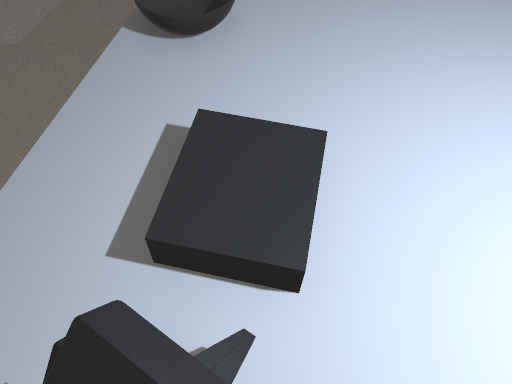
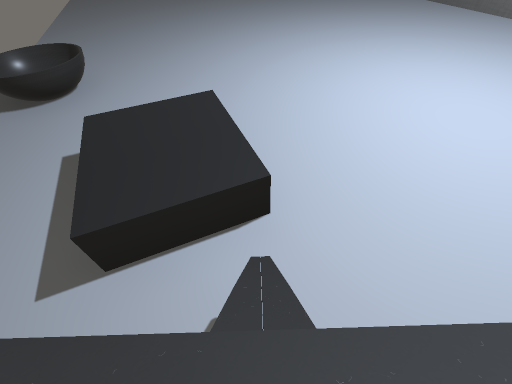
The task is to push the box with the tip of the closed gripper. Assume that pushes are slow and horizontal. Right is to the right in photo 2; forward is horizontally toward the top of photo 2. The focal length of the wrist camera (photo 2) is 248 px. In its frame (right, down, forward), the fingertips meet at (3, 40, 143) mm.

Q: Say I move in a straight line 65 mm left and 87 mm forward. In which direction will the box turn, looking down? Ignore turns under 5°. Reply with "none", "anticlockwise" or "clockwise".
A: none

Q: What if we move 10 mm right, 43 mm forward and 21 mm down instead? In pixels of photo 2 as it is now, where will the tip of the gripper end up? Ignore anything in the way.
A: (273, 221)
